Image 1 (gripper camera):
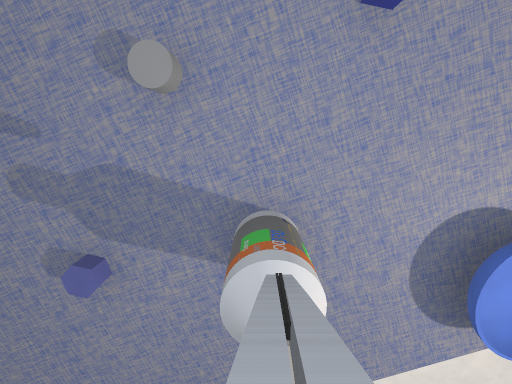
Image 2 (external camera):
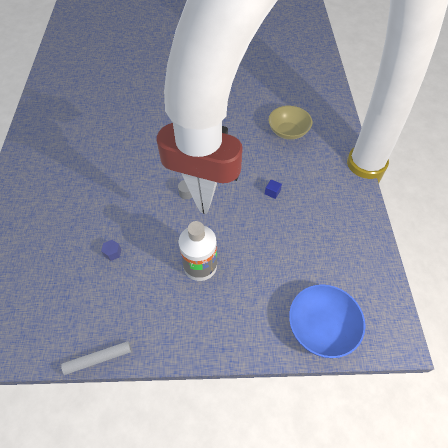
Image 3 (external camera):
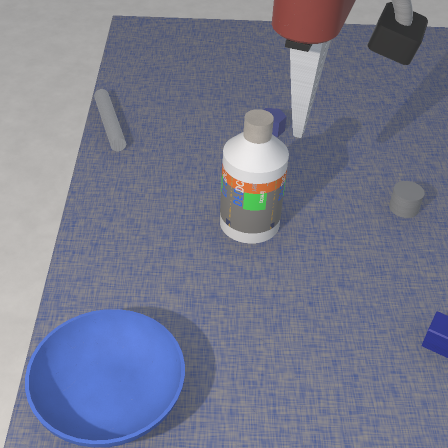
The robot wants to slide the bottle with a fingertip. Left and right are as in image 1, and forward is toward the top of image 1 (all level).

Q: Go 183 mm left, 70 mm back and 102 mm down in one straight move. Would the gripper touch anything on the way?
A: No.
